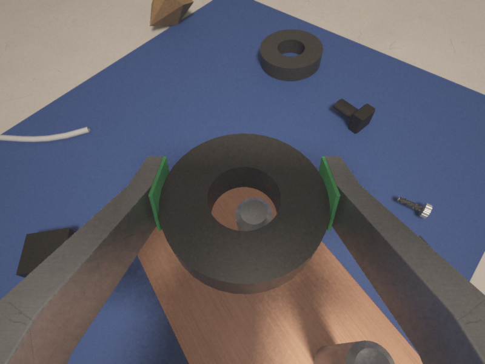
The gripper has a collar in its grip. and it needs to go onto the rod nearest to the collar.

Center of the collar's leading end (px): (244, 215)
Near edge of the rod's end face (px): (255, 224)
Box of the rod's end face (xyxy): [240, 199, 267, 224]
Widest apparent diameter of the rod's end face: 27 px
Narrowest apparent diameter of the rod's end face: 25 px
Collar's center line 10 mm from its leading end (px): (244, 201)
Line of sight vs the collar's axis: 26 degrees
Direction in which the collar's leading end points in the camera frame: [0.00, 0.54, 0.84]
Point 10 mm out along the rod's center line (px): (252, 199)
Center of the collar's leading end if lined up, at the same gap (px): (253, 209)
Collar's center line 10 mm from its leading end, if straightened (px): (242, 202)
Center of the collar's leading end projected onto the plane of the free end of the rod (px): (244, 217)

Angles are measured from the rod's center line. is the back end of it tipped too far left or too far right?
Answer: right

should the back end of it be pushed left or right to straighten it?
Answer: left

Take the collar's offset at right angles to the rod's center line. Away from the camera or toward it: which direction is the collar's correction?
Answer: Away from the camera.

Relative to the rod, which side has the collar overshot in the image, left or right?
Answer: Left
